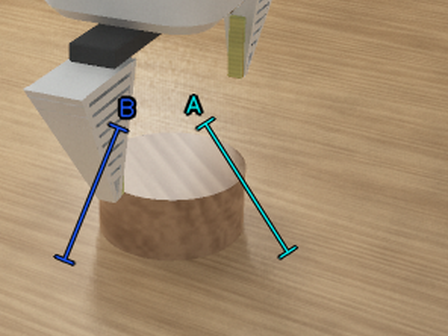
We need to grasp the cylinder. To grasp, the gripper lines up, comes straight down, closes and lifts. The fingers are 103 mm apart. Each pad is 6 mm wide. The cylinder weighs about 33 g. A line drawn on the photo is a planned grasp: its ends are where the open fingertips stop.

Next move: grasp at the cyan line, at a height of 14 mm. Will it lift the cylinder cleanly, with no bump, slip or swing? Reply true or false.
false
